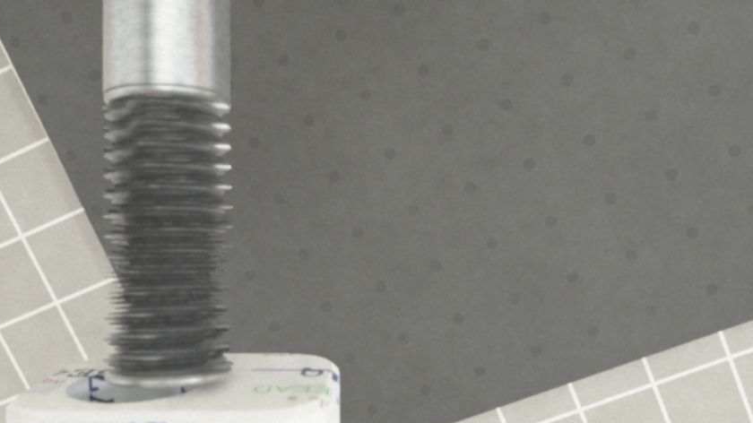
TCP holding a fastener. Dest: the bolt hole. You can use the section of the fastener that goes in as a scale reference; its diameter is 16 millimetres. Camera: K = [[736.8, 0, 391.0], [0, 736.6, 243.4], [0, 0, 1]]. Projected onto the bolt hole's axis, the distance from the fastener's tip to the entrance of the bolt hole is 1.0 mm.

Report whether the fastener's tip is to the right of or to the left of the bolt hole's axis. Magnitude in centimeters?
0.41 cm right
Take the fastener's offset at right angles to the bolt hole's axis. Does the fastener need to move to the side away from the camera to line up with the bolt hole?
Yes
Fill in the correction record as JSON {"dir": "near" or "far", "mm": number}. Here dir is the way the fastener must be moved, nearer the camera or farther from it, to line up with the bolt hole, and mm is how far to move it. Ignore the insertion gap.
{"dir": "far", "mm": 2.2}
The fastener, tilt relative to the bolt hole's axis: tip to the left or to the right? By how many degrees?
1.3° left
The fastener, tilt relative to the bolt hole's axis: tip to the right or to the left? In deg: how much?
1.3° left
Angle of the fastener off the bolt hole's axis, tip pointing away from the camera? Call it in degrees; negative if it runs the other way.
-6.7
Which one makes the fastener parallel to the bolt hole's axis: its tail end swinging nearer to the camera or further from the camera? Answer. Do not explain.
Nearer
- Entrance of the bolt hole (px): (136,383)
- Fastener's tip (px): (169,378)
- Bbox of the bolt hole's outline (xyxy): [65, 367, 203, 403]
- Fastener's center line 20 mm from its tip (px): (169,220)
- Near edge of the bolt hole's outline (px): (135,402)
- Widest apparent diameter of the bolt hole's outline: 138 px
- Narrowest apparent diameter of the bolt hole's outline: 34 px
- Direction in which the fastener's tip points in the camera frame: [0.01, 1.00, -0.03]
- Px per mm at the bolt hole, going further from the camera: 2.1
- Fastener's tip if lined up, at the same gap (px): (136,376)
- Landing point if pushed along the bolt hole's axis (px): (170,385)
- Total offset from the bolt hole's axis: 0.46 cm
